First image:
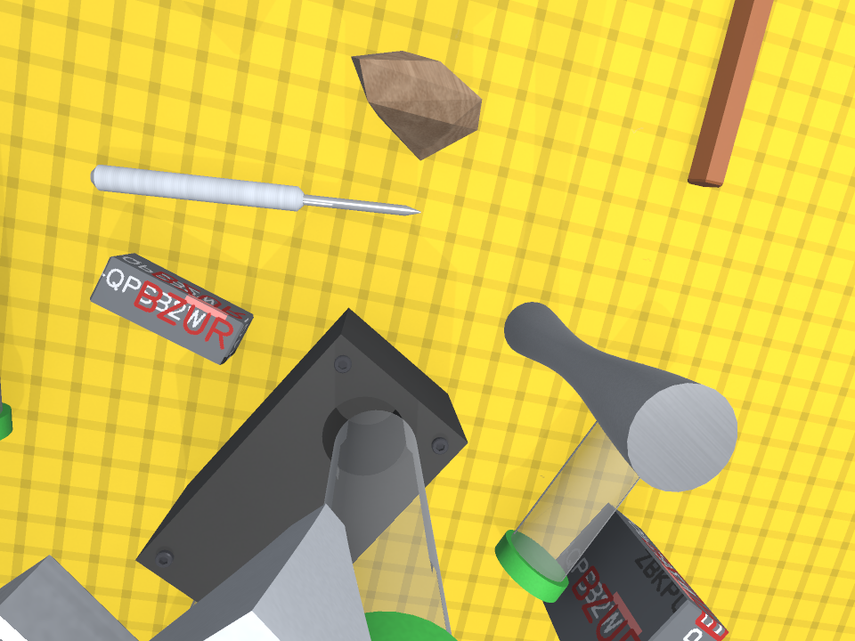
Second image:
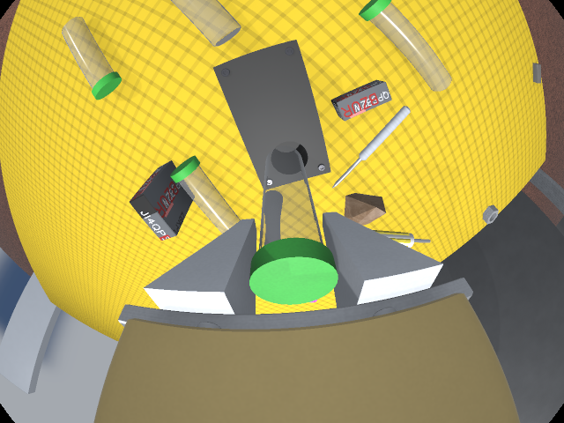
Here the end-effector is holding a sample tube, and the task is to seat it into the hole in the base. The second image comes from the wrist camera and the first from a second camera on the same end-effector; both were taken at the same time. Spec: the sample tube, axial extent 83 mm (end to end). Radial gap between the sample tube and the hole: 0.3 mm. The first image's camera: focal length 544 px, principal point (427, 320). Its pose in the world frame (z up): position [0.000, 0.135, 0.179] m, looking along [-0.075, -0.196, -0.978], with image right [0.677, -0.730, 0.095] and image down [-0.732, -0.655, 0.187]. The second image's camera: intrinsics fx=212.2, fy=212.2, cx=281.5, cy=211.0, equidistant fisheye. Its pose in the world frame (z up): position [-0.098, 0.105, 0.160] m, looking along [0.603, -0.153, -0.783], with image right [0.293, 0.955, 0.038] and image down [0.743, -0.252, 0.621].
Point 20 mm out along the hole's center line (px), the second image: (292, 174)
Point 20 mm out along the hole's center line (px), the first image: (363, 471)
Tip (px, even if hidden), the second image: (284, 162)
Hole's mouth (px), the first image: (364, 436)
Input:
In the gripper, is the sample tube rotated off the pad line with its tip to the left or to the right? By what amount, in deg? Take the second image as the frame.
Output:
0°
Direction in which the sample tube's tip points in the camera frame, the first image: [-0.10, -0.20, 0.98]
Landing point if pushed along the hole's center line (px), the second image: (283, 160)
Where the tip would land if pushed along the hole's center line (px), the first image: (375, 444)
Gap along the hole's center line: 2.2 mm
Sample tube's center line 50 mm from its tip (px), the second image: (288, 214)
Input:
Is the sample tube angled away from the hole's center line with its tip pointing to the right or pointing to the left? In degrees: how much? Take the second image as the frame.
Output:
Right, 1°
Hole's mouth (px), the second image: (289, 158)
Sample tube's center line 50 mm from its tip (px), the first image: (376, 570)
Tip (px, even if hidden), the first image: (375, 447)
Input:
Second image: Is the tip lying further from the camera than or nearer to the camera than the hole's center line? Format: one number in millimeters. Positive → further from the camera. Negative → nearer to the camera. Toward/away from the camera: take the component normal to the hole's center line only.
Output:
0.9
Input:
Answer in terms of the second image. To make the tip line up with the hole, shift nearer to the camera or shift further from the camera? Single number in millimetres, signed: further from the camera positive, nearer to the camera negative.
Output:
-0.9
